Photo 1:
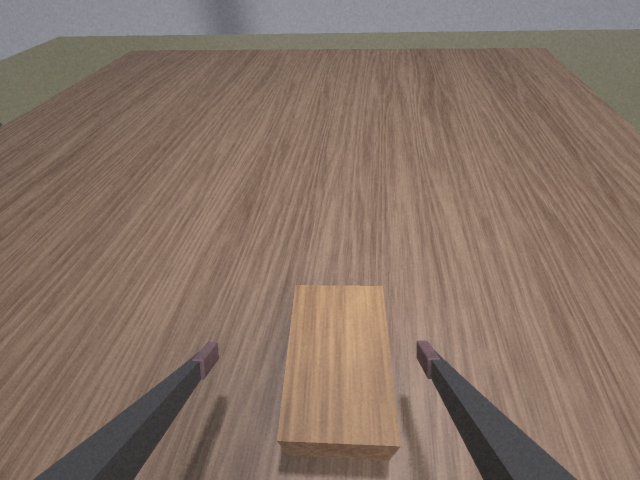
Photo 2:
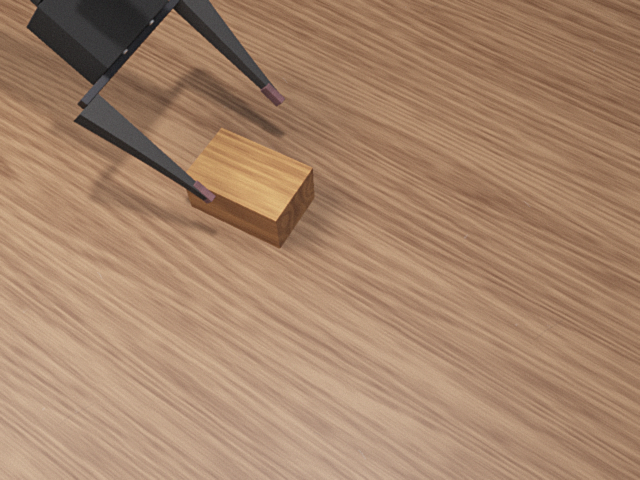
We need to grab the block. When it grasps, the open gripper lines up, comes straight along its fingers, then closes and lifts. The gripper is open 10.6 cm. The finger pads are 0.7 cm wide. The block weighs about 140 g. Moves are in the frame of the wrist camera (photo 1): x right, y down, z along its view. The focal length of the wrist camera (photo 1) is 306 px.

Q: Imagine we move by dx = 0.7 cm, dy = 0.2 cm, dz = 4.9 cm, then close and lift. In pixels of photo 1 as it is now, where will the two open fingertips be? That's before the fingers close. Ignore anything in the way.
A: [252, 327] and [404, 326]

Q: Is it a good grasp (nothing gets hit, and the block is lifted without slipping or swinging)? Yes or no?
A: Yes

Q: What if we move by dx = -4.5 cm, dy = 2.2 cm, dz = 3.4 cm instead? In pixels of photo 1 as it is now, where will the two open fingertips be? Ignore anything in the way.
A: [166, 365] and [328, 364]

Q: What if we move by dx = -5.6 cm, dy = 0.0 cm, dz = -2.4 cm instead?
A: [82, 368] and [309, 368]

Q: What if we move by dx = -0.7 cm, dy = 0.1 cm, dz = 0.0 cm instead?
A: [205, 352] and [402, 351]

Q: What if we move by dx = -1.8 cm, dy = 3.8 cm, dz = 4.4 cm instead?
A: [213, 381] and [368, 381]

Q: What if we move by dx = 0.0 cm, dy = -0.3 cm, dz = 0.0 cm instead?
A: [218, 345] and [416, 343]

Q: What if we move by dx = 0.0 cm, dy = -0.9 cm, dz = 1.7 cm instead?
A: [228, 324] and [406, 322]

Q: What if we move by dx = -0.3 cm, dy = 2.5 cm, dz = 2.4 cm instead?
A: [227, 376] and [398, 376]
